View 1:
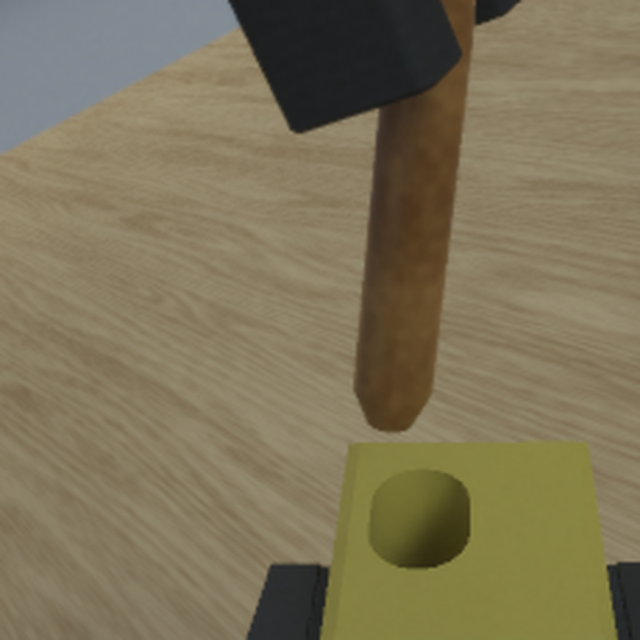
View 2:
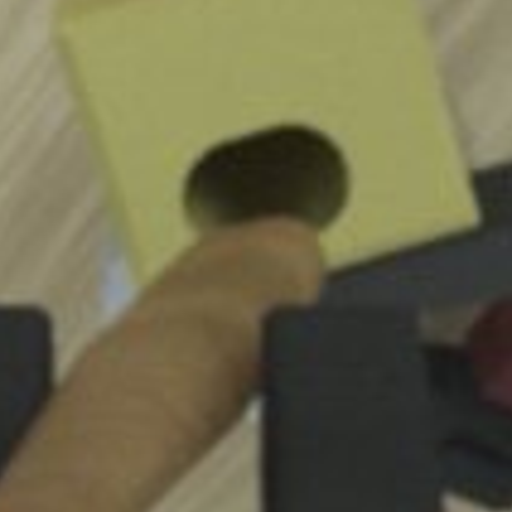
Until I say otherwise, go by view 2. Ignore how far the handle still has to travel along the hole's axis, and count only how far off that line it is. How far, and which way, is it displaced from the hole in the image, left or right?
1.2 mm left
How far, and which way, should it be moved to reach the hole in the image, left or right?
1.2 mm right
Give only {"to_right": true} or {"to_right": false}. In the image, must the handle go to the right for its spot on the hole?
{"to_right": true}
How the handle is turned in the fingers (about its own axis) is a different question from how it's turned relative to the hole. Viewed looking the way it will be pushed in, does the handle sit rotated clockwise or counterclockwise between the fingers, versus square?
counterclockwise
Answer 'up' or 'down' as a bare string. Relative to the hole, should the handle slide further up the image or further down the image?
up
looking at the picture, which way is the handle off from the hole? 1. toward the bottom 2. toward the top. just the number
1
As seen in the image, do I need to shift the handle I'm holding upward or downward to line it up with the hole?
upward
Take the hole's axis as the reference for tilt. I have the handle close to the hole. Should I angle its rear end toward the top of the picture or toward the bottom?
Bottom
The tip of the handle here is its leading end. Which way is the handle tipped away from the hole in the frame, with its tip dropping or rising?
dropping
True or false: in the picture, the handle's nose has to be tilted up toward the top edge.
True
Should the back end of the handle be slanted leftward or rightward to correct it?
It should be slanted rightward.
